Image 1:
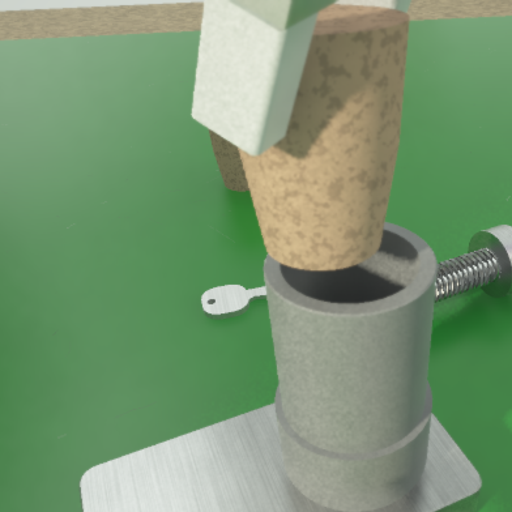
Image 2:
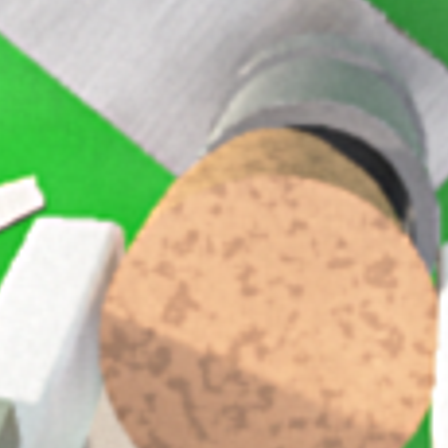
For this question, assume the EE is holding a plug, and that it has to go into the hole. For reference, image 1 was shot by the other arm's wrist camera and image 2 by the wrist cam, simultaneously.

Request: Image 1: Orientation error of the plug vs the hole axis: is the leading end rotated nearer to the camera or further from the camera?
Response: nearer
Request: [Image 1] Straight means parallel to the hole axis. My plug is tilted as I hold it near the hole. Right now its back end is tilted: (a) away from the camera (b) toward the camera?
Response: a
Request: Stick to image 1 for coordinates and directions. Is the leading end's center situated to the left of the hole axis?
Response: yes
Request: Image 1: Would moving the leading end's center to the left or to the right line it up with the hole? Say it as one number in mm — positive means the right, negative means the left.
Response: 5.9
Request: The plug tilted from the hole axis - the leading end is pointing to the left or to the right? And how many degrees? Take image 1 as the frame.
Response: 0.7° left
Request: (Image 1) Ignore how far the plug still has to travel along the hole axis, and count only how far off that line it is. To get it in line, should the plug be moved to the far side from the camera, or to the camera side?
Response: To the far side from the camera, 2.0 mm.
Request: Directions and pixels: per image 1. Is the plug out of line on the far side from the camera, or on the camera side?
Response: On the camera side, 2.0 mm.
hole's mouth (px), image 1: (350, 260)
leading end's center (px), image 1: (323, 240)
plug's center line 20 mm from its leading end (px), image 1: (319, 152)
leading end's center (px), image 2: (276, 215)
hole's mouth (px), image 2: (308, 229)
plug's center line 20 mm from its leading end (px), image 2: (274, 261)
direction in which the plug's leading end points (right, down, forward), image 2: [-0.04, -0.08, 1.00]
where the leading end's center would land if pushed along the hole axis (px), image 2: (279, 201)
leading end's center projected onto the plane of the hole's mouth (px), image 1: (324, 266)
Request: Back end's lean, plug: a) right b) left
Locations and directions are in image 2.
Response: a
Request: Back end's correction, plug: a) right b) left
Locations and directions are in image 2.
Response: b
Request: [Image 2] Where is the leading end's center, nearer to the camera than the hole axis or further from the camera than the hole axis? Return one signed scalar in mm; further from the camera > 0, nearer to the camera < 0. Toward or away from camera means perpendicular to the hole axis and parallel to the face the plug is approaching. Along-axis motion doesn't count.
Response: -3.6
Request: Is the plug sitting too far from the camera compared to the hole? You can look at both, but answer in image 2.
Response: No
